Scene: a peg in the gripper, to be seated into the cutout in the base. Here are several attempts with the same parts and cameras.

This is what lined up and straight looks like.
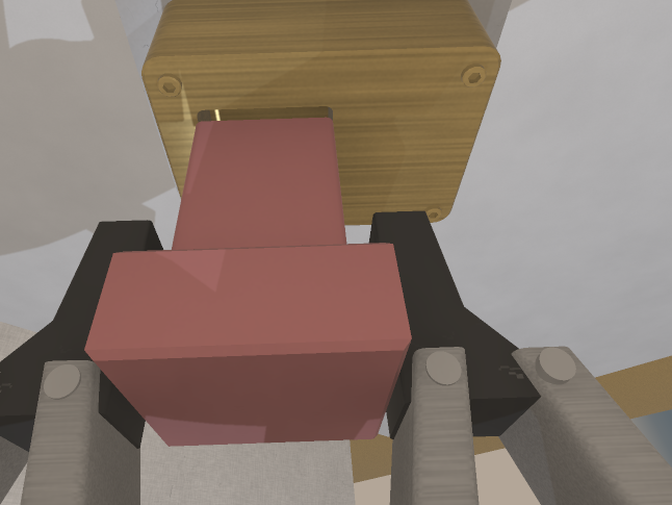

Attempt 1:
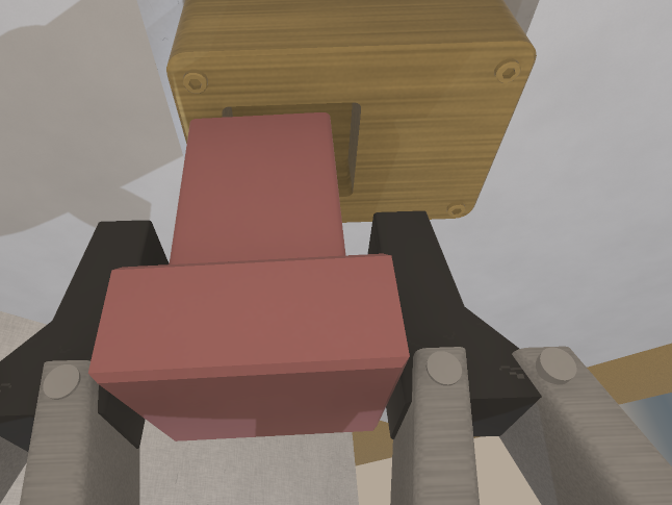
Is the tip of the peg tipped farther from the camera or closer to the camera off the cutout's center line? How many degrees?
closer, 3°
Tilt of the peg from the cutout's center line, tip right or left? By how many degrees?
left, 1°
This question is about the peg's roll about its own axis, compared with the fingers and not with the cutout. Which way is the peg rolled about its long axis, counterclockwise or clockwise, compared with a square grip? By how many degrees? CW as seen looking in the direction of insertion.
counterclockwise, 1°
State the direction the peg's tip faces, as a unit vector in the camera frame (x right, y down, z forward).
[-0.04, -0.81, 0.59]
